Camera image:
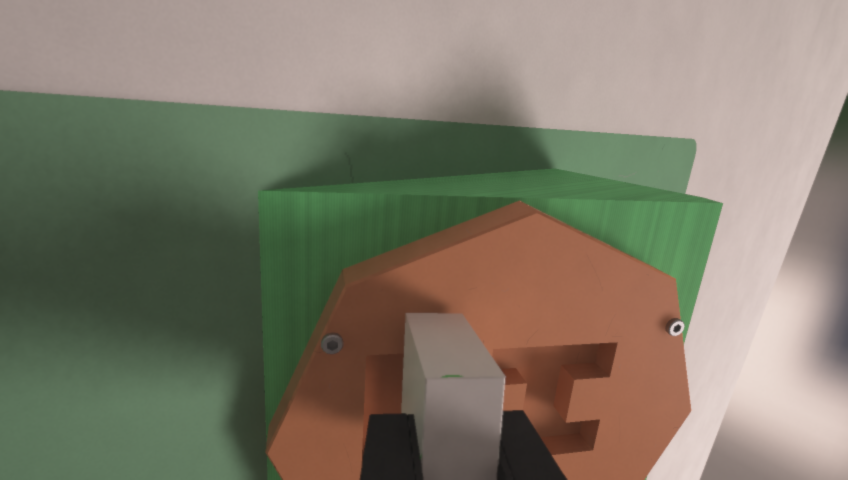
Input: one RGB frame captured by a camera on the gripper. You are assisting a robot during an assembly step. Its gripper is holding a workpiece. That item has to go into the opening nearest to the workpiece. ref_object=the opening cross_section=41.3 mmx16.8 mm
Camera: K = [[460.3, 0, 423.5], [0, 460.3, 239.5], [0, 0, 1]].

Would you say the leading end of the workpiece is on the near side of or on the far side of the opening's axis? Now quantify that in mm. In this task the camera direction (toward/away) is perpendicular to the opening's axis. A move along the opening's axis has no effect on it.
Near side, 9.9 mm
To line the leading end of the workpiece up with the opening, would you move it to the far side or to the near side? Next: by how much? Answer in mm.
Far side, 9.9 mm
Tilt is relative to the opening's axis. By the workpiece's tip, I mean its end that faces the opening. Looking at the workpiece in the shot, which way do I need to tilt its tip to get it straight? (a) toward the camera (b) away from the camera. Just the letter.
a
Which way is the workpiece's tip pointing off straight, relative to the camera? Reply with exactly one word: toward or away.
away
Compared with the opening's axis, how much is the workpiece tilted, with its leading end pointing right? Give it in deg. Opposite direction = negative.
2
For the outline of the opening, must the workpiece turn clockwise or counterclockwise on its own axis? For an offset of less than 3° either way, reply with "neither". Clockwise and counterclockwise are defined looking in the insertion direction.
neither
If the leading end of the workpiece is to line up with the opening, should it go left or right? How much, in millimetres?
Left, 12.7 mm
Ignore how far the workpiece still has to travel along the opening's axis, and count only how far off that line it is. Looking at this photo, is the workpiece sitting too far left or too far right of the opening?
It's sitting too far right.
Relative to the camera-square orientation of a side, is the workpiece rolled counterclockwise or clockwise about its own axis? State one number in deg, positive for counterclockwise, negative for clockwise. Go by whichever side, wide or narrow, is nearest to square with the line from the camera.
-19
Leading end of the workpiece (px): (430, 382)
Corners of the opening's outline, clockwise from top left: (366, 355), (427, 352), (416, 471), (361, 477)
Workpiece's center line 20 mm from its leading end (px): (443, 422)
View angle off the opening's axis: 40°
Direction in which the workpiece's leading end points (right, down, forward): [-0.14, -0.16, 0.98]
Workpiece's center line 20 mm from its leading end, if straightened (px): (450, 434)
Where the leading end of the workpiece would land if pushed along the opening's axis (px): (427, 374)
